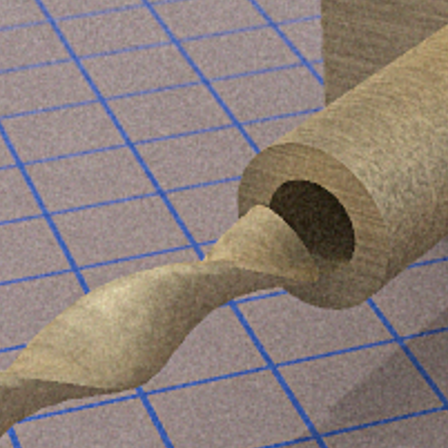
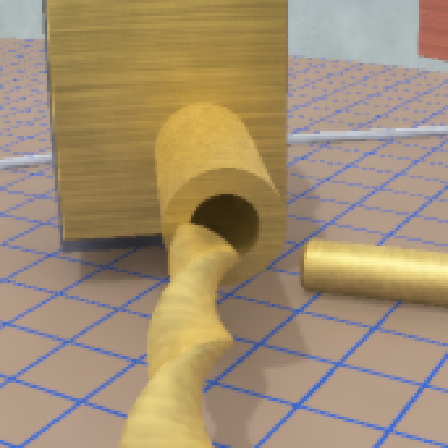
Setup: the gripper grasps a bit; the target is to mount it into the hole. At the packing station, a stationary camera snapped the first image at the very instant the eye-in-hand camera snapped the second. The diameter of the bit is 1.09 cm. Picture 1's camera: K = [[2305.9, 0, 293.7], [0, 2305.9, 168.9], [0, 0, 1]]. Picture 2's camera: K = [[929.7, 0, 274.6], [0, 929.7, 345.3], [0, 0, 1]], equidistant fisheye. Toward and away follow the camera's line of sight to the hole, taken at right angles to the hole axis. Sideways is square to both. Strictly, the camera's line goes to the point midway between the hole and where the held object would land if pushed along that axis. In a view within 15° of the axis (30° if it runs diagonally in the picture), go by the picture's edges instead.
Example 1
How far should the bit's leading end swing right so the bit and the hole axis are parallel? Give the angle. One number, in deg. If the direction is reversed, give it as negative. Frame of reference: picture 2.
-8
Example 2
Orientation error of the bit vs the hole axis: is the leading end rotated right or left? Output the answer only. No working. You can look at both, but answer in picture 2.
Right
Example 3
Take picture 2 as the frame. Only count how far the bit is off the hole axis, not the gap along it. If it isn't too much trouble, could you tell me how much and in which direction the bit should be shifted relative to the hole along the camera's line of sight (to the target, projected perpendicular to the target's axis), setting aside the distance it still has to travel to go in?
2 mm toward the camera
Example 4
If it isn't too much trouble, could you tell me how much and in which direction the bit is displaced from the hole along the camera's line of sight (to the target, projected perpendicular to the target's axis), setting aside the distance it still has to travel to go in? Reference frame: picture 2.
2 mm away from the camera
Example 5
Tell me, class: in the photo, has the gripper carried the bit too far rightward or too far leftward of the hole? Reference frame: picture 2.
It has carried it too far leftward.
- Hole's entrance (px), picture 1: [311, 227]
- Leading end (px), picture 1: [285, 243]
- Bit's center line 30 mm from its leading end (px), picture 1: [79, 359]
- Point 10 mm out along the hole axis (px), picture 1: [257, 267]
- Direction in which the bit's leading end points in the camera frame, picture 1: [0.68, -0.36, 0.64]
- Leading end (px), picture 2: [207, 245]
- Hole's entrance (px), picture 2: [225, 227]
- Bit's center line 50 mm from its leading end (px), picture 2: [176, 418]
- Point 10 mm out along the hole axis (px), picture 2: [231, 251]
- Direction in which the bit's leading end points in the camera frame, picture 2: [0.00, -0.47, 0.88]
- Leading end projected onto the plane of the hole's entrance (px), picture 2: [206, 243]
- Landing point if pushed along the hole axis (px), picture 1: [289, 240]
